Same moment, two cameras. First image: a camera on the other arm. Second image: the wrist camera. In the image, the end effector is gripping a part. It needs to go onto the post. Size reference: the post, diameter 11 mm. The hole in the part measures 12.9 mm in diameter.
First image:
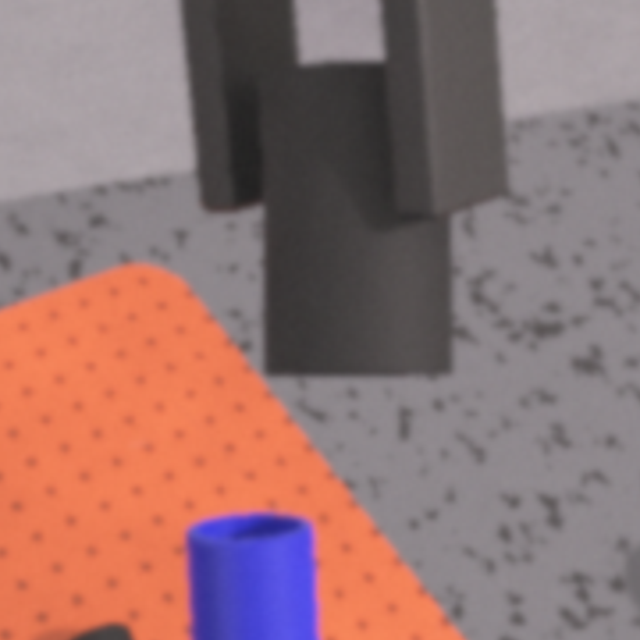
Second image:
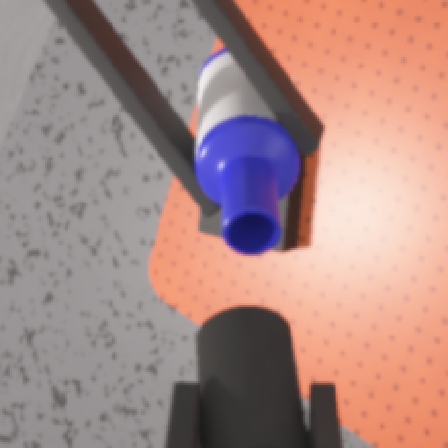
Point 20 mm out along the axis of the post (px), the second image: (256, 305)
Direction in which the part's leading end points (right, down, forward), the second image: [-0.09, -0.56, 0.83]
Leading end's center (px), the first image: (358, 375)
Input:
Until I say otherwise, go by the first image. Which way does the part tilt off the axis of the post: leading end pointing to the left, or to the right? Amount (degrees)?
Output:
Left, 3°
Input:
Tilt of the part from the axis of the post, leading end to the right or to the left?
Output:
Left
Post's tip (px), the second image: (252, 233)
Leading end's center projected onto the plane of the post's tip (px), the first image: (364, 494)
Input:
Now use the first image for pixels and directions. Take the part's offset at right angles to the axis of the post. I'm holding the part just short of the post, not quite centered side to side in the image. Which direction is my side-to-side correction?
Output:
Leftward.
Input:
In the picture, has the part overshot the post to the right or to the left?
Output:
It has overshot to the right.
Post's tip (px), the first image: (249, 526)
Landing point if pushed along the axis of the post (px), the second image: (242, 296)
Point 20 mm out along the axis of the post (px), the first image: (236, 294)
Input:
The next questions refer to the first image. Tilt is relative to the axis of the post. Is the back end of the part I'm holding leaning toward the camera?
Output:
No.
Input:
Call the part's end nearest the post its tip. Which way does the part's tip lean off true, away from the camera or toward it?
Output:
Toward
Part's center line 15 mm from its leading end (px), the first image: (356, 213)
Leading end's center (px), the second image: (243, 336)
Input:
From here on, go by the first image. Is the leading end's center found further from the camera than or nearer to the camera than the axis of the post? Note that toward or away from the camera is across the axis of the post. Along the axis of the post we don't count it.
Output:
Further
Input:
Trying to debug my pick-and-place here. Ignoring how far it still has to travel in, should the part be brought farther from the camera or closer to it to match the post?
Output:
Closer
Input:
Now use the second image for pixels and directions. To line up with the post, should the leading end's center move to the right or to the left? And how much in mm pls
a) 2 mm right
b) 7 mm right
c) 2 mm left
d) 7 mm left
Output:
a
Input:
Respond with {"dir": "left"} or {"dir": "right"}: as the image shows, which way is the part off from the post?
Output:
{"dir": "left"}
